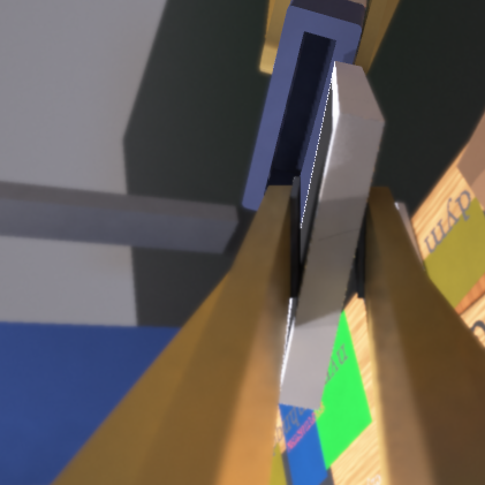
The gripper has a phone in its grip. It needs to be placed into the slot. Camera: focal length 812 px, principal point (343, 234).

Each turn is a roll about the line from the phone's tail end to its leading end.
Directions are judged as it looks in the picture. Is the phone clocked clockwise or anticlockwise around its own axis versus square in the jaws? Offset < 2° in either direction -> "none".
Clockwise
